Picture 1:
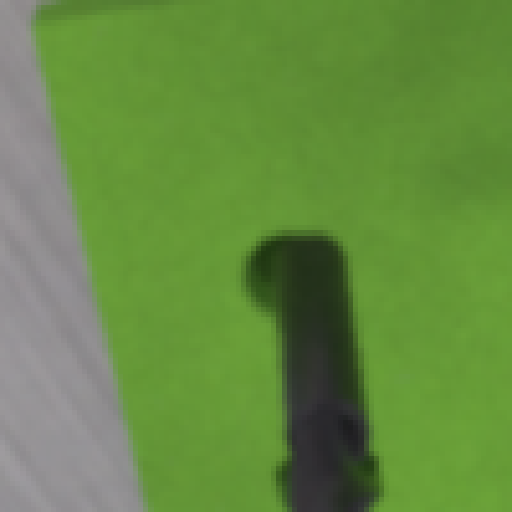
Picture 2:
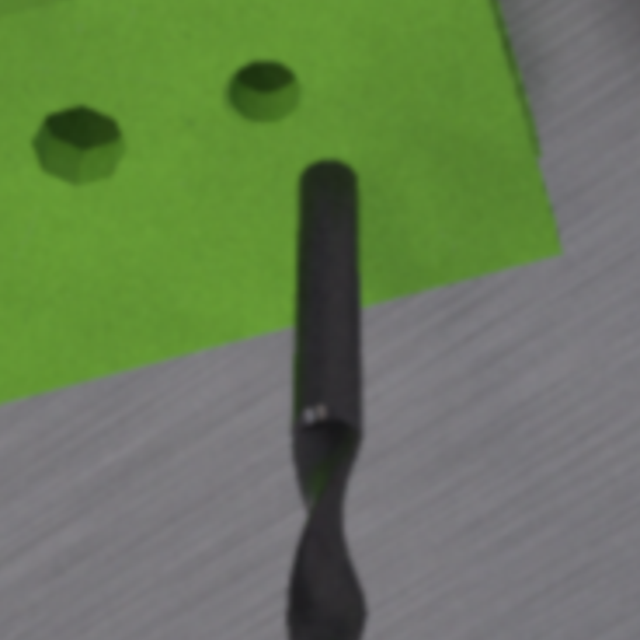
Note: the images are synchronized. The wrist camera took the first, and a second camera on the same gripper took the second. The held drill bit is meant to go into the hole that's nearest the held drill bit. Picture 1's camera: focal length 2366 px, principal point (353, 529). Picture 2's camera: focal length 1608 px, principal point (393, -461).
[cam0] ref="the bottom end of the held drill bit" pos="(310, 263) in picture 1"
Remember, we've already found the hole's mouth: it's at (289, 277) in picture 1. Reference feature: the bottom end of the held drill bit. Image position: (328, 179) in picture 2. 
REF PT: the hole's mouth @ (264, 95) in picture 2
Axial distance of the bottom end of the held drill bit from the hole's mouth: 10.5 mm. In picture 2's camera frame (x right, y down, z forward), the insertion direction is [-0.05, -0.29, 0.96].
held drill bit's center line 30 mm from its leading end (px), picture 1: (331, 469)
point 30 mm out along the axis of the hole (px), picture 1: (277, 462)
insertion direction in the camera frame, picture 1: [0.00, -0.50, 0.87]
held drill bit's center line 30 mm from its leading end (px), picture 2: (327, 484)
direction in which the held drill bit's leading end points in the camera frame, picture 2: [-0.04, -0.35, 0.94]
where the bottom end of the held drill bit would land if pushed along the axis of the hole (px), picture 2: (327, 104)
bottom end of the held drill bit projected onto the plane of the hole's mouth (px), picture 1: (313, 207)
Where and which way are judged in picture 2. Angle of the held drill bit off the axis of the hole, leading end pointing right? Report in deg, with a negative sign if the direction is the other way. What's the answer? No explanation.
+0.6
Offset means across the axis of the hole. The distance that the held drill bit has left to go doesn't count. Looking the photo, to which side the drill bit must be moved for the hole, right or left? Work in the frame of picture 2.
Left
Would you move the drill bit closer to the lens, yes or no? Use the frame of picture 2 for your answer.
Yes
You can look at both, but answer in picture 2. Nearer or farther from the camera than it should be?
farther
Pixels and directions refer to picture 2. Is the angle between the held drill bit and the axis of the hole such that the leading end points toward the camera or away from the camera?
toward
